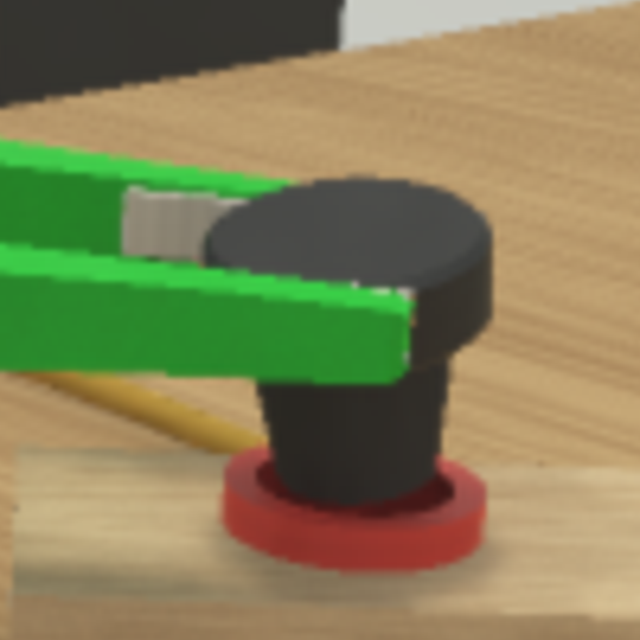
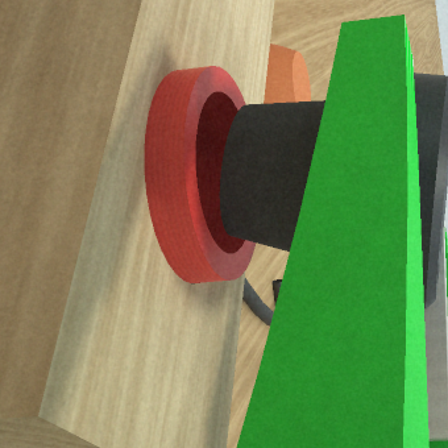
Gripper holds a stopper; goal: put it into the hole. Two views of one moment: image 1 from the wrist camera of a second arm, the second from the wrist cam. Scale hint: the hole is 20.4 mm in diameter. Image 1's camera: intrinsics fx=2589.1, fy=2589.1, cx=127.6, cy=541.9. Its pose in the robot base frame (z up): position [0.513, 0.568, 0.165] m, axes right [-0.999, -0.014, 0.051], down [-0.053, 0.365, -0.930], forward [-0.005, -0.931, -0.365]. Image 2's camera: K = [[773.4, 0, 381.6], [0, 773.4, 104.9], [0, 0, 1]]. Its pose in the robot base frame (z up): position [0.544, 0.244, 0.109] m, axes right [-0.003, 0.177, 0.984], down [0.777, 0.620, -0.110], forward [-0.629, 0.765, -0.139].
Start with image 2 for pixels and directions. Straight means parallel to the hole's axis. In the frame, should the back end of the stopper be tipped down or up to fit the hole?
up

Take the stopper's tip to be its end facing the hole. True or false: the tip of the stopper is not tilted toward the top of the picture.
False

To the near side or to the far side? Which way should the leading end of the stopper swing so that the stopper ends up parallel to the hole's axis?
Far side

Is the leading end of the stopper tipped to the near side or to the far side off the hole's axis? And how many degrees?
Near side, 3°

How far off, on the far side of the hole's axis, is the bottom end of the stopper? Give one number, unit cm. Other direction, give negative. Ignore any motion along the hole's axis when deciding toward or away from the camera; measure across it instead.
-0.01

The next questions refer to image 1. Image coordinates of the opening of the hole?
(355, 481)

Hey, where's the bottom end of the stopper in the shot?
(356, 464)

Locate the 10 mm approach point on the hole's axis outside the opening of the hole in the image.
(363, 387)

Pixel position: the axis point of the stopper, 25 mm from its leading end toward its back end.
(345, 237)

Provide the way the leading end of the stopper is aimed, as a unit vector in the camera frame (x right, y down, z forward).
[0.09, 0.86, 0.50]

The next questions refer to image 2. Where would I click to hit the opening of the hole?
(227, 171)

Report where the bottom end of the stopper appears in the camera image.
(241, 169)

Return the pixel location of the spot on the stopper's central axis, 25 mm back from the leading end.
(439, 190)

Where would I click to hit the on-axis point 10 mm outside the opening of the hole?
(304, 163)

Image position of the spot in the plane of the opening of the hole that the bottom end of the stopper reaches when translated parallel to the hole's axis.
(227, 171)

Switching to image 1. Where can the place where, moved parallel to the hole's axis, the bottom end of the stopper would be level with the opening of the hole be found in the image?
(355, 481)

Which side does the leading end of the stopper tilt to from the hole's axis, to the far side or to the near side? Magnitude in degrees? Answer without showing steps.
Far side, 10°

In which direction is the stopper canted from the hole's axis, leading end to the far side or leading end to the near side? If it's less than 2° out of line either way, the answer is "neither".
Far side

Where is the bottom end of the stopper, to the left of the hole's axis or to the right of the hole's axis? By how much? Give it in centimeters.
0.00 cm

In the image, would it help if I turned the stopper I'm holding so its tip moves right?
No
